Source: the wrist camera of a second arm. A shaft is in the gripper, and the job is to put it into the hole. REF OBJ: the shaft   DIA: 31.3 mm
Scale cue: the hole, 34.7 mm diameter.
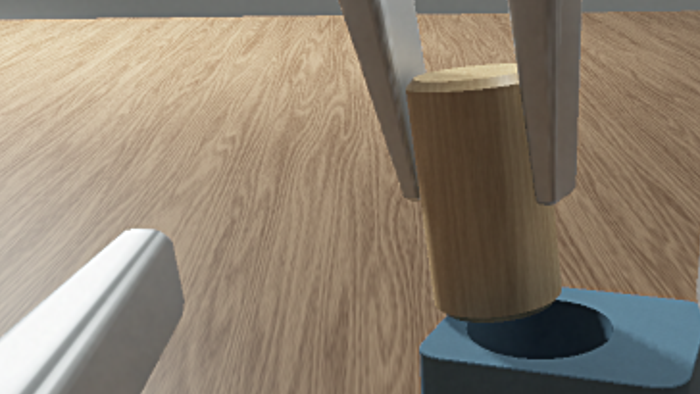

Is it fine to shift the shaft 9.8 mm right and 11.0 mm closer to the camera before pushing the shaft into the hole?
Not yet. Tilt the shaft's back end 6° right and 3° closer to the camera, pivoting on its leading end. Then make that move, and slide it straight in.

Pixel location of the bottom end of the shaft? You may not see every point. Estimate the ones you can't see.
x=499, y=302

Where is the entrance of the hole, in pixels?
x=540, y=327

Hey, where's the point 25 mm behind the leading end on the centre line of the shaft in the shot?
x=487, y=203

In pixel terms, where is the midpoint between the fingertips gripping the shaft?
x=488, y=196

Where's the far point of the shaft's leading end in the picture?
x=500, y=284

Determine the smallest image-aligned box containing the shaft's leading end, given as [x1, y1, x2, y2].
[443, 284, 554, 322]

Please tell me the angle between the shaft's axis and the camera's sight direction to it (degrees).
71

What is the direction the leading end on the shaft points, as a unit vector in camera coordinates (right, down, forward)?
[0.09, 0.94, 0.32]

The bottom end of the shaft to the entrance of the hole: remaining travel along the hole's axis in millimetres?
1.7 mm

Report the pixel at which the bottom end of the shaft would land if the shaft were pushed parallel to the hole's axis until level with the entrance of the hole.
x=499, y=308
